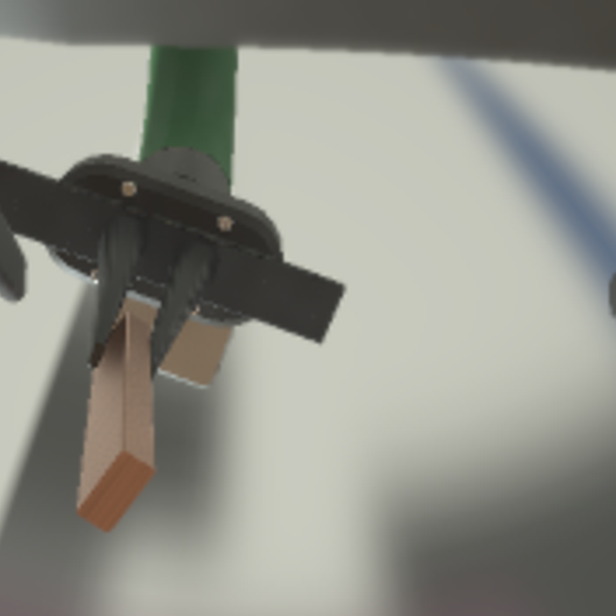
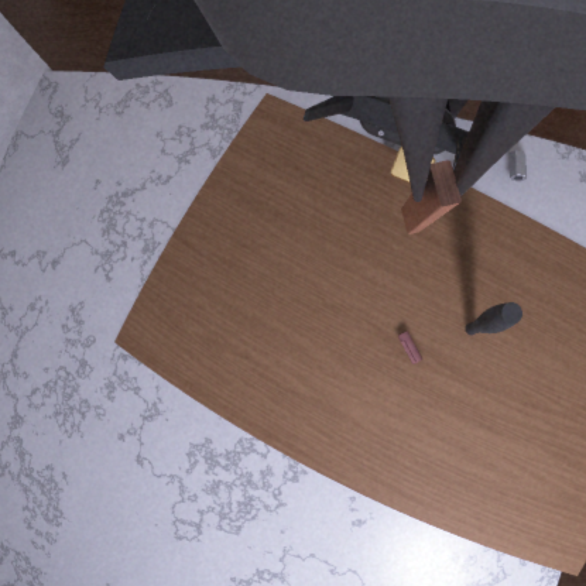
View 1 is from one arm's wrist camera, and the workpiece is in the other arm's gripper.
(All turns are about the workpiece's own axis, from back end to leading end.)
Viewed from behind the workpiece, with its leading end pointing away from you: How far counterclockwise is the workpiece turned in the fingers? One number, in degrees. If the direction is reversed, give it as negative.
16
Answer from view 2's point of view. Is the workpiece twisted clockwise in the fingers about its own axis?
No
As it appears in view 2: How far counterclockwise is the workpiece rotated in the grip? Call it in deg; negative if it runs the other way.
16
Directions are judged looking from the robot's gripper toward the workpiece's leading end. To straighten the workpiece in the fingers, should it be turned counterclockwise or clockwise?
Clockwise
